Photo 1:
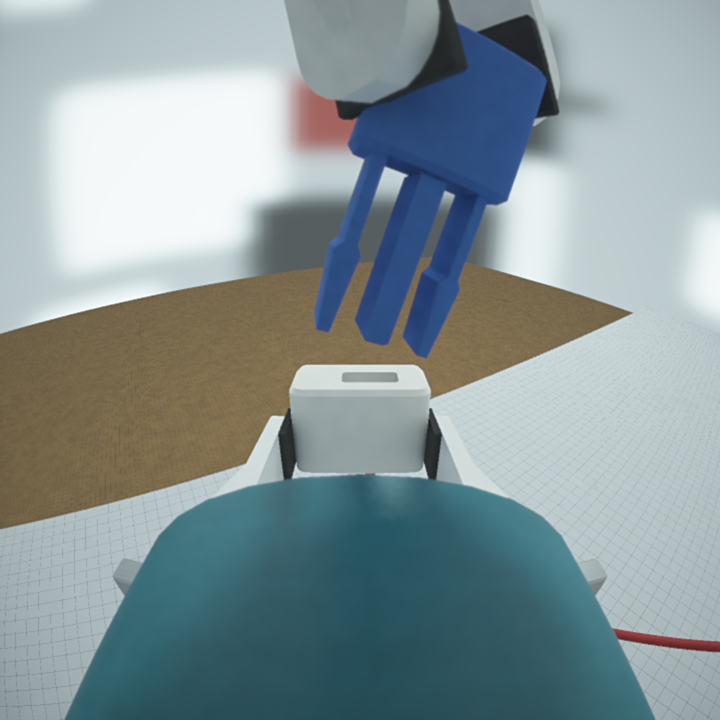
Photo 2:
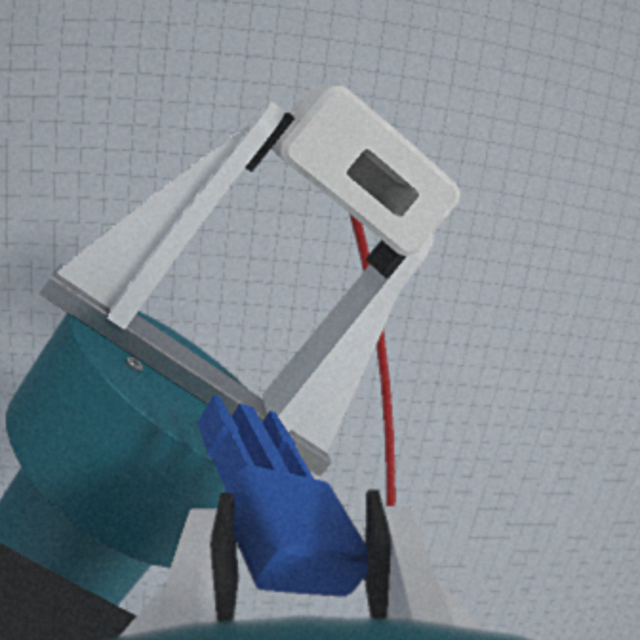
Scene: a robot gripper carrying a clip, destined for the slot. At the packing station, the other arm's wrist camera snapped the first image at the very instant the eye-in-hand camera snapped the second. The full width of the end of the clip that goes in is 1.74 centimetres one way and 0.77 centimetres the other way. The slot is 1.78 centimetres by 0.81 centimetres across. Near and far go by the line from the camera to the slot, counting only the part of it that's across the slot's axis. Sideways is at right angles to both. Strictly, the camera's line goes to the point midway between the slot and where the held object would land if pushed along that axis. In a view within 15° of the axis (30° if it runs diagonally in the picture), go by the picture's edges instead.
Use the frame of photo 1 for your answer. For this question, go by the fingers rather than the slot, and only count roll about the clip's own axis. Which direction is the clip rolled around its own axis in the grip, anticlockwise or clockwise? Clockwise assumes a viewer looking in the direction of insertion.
clockwise

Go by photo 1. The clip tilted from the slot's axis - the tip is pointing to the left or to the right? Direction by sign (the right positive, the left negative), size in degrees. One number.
-18

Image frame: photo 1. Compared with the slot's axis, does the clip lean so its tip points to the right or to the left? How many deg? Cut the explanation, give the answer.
left, 18°

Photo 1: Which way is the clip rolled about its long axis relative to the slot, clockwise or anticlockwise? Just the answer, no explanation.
anticlockwise

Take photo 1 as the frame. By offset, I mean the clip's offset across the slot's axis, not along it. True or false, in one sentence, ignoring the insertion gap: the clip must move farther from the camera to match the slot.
True, it must move farther from the camera.

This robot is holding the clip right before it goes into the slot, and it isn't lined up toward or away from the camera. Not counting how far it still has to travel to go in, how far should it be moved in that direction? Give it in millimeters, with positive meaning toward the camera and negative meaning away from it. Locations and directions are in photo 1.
-57 mm
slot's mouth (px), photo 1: x=369, y=377
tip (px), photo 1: x=369, y=334
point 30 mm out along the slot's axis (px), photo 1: x=370, y=281
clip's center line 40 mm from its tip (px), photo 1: x=464, y=69
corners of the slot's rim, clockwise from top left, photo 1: x=342, y=372, x=396, y=372, x=399, y=382, x=341, y=382
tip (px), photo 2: x=237, y=418
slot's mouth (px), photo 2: x=383, y=183
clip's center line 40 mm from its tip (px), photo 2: x=310, y=559
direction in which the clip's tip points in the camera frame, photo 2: [-0.36, -0.57, 0.74]
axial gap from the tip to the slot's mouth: 31 mm
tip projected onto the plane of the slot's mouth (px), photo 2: x=229, y=361
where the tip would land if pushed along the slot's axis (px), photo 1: x=367, y=504

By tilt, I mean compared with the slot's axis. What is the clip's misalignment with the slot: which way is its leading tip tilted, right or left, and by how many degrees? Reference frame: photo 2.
Left, 7 degrees

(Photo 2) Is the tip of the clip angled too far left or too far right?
Too far left
